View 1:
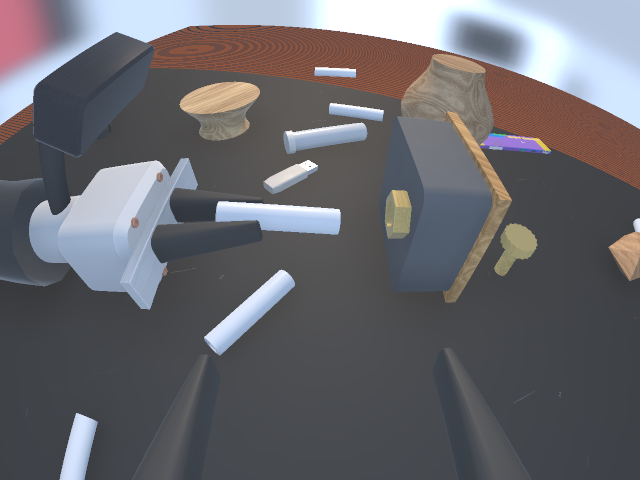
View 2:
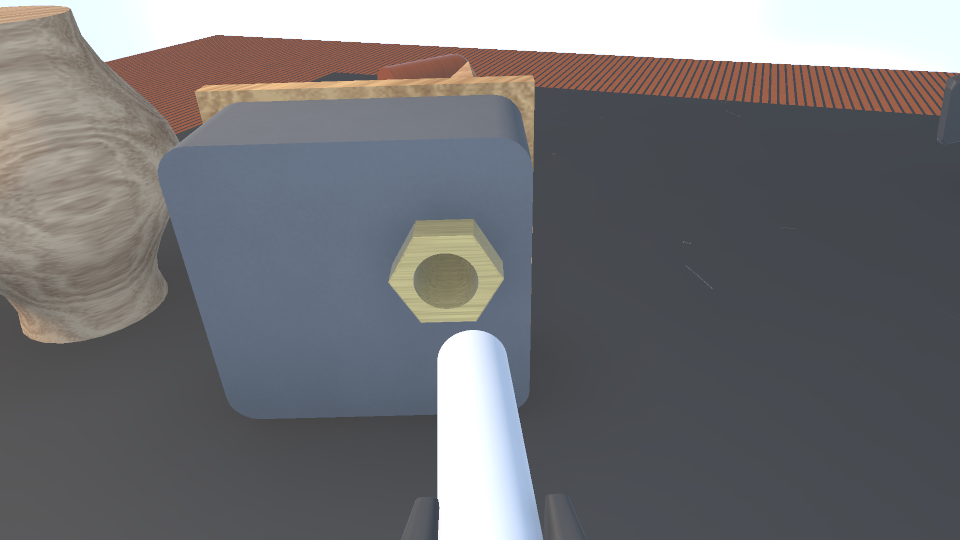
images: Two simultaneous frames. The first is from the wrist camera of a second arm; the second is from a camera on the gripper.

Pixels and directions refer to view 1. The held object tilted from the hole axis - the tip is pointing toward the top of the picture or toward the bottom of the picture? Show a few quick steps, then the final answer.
Tip at (337, 221)
50 mm back along its center line: (234, 215)
If it were straight, that would be at (237, 219)
The difference has a component of 4.6 px toward the top of the picture
At about 2.05 px/mm, that's 4.6 / 2.05 = 2.2 mm
Its back end leans asin(2.2 / 50) = 3° that way, so its tip points toward the bottom of the picture
Answer: down
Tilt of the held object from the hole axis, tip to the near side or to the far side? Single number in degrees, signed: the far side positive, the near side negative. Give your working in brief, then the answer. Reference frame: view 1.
If it were straight, the held object would be seen about 86° from end-on
It's seen about 79° from end-on
Its back end leans 86 - 79 = 7° to the near side, so its tip points to the far side
Answer: 7
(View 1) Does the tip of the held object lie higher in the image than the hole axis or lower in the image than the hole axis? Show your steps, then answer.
Tip at (337, 221), hole at (389, 214)
Gap along the axis ≈ 26.4 mm
Pushed straight in, it lands at (390, 223)
Its miss has a component of 8.9 px toward the bottom of the picture
Scale that way ≈ 1.99 px/mm
Offset = 8.9 / 1.99 = 4.5 mm
Answer: lower
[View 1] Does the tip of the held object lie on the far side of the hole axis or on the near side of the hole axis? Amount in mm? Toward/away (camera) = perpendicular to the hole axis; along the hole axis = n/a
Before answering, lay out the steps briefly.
View 1: tip at (337, 221), hole at (389, 214)
View 2: tip at (472, 360), hole at (445, 281)
Let g be the gap along the axis, d the offset away from view 1's camera, and s the offset downward in view 1
s ≈ 4.5 mm
In view 1 it looks 24.9 mm out along the axis: 0.98 g + 0.22 d = 24.9
In view 2 it looks 5.9 mm across the axis (right is positive): -0.64 d + 0.77 s = 5.9
Solving: g = 26.3 mm, d = -3.8 mm
Answer: near side, 3.8 mm
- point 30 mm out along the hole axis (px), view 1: (330, 212)
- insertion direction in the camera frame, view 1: [1.00, 0.02, 0.01]
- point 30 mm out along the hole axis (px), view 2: (438, 371)
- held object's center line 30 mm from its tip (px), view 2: (483, 478)
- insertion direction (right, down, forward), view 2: [-0.01, -0.51, 0.86]
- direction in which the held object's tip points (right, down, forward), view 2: [-0.06, -0.40, 0.92]
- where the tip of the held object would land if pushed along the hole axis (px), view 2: (472, 283)
